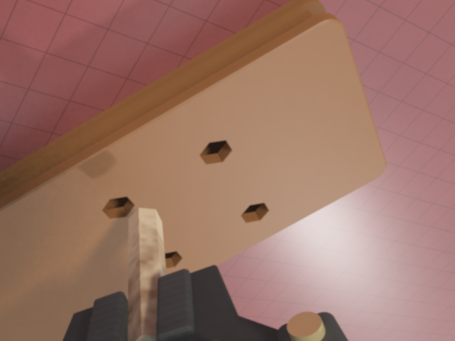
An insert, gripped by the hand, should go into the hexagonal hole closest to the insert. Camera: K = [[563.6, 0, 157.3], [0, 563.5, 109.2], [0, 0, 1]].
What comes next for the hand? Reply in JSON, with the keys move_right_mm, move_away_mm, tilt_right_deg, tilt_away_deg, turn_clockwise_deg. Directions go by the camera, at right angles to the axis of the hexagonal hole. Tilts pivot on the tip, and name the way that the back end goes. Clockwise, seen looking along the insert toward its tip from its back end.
{"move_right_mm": -4.9, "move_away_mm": 1.8, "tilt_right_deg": 10, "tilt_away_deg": 15, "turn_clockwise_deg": -7}
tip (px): (145, 220)
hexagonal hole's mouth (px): (118, 208)
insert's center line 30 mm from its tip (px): (149, 327)
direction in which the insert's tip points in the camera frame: [-0.04, -0.42, 0.91]
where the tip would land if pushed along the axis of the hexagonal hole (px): (137, 196)
